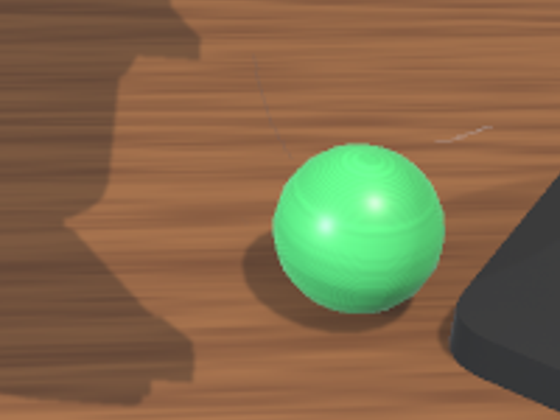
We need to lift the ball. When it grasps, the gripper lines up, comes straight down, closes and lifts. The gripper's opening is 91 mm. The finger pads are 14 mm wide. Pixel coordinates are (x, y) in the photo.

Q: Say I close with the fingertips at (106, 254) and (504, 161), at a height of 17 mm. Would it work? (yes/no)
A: yes
